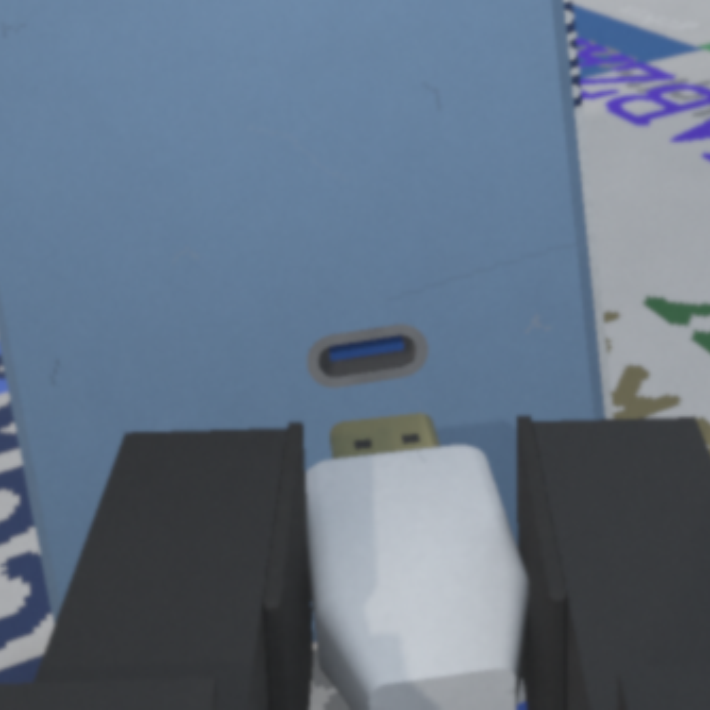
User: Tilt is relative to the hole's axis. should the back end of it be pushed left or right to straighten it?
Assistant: left
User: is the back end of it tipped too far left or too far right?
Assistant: right
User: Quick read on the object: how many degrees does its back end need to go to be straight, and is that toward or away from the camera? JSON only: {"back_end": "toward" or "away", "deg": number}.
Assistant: {"back_end": "toward", "deg": 4}
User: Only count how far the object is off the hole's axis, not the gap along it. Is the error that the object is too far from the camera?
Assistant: No
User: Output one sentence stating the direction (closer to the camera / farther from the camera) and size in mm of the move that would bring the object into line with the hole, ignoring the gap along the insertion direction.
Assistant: Move it 1 mm farther from the camera.
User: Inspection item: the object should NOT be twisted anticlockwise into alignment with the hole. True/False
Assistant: False
